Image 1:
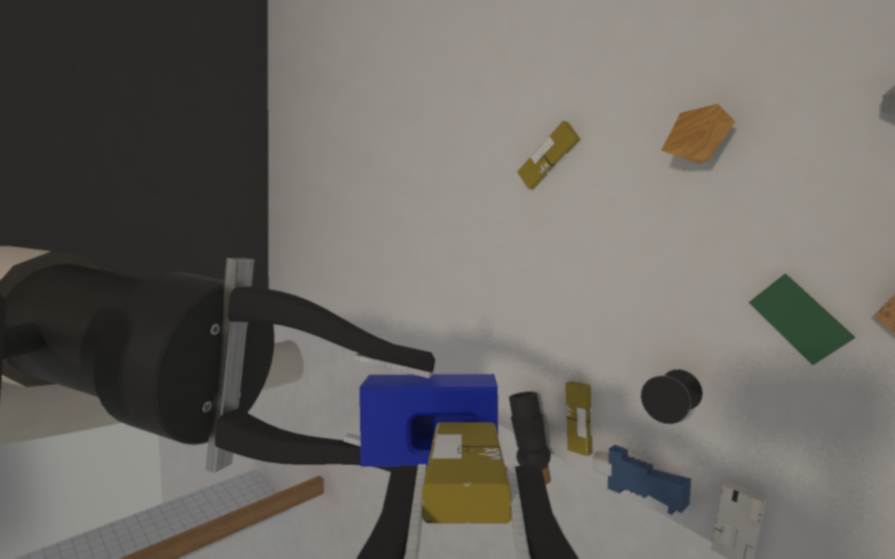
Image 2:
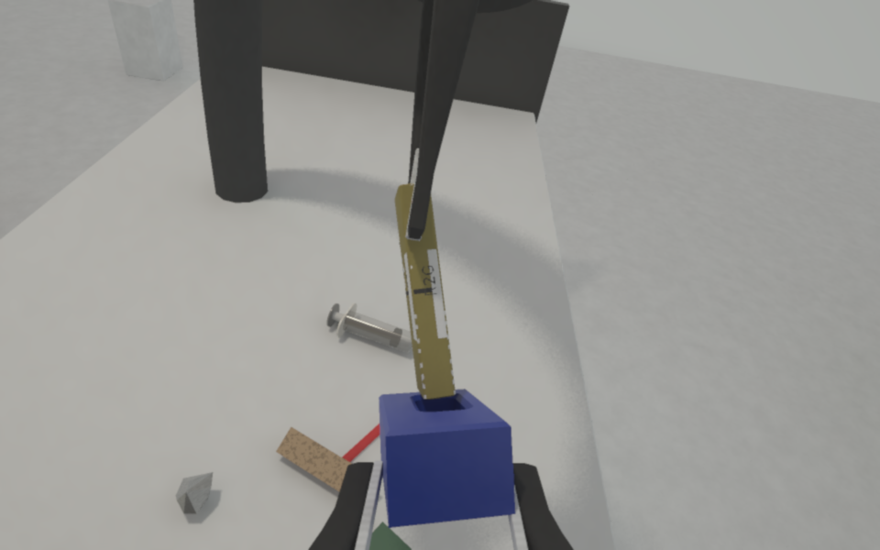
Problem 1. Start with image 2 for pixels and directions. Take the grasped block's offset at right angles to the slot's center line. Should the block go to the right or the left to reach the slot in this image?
The right
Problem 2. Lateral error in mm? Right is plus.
-1.1 mm
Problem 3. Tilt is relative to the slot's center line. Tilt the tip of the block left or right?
Left
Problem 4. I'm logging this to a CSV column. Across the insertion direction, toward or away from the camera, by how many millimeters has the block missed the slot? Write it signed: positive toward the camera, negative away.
-7.5
